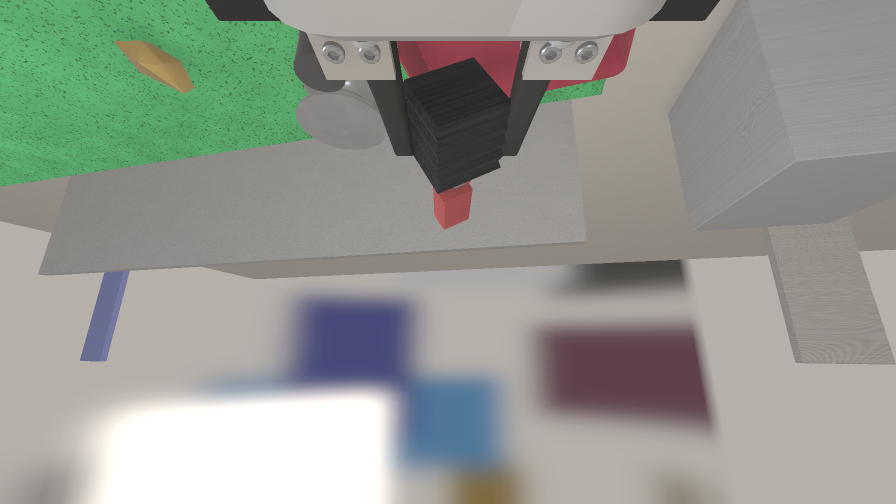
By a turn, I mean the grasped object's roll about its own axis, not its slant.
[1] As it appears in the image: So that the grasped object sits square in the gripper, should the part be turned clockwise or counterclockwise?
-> clockwise
